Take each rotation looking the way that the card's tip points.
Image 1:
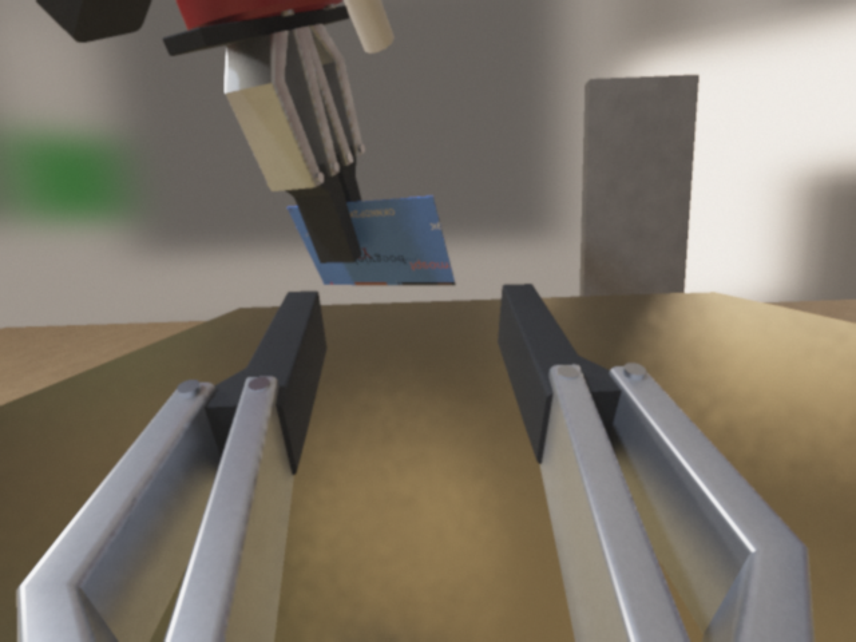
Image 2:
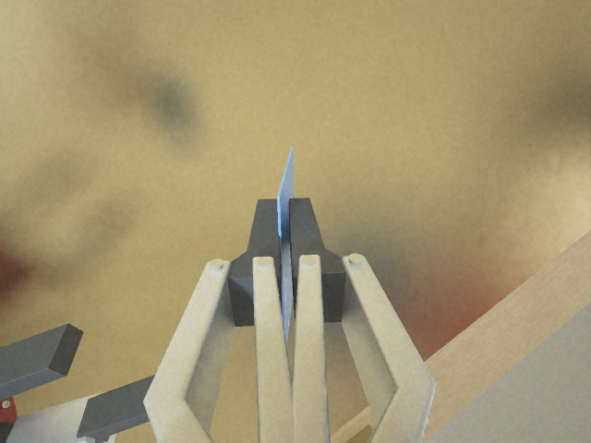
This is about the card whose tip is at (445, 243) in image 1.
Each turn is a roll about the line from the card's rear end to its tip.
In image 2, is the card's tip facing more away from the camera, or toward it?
away
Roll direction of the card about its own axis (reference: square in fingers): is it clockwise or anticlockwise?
clockwise
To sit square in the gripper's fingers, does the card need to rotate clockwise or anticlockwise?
anticlockwise
